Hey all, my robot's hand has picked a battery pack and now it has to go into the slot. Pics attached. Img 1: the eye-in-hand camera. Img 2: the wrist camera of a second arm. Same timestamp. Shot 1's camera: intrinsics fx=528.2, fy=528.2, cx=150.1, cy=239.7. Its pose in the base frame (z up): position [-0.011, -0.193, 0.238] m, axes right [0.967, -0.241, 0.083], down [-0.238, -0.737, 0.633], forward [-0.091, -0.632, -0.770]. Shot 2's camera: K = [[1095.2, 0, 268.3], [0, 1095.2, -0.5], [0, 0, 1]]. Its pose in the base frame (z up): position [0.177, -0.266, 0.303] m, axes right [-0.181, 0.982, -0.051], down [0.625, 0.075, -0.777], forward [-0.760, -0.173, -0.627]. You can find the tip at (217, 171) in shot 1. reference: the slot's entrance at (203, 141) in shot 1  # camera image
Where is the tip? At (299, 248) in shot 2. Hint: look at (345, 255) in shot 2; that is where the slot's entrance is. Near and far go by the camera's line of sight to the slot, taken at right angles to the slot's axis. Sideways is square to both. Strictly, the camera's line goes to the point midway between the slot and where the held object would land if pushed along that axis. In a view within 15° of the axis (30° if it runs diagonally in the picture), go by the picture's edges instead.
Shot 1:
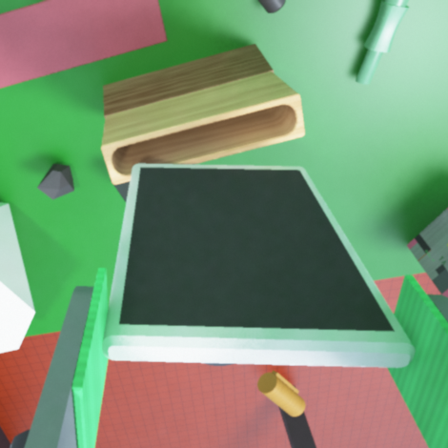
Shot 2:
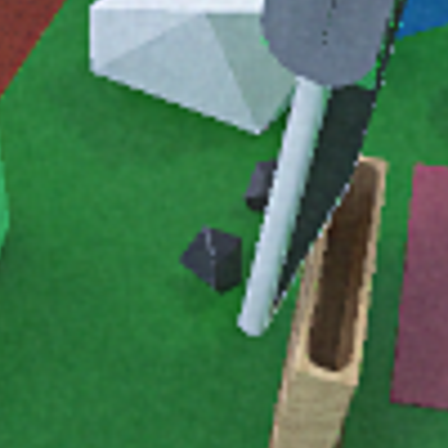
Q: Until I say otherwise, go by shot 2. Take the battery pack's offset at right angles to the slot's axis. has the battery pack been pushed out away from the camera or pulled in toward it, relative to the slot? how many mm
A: pulled in toward the camera, 3.7 mm
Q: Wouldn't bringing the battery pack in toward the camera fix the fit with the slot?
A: No
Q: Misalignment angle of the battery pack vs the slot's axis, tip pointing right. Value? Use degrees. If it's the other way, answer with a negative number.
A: 0
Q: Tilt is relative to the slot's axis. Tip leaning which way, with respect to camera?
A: Toward the camera.
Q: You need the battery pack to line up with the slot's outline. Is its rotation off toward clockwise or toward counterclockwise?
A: It's off toward clockwise.
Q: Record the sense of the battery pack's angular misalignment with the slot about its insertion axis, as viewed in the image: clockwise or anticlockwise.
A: clockwise
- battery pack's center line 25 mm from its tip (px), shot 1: (224, 200)
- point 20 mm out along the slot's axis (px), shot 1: (210, 160)
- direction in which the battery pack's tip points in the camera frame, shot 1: [0.03, -0.48, 0.88]
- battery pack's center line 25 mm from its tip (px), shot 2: (318, 181)
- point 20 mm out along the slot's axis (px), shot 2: (359, 207)
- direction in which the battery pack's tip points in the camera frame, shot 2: [-0.16, 0.78, 0.60]
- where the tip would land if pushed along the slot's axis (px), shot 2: (298, 252)
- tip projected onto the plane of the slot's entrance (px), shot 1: (217, 169)
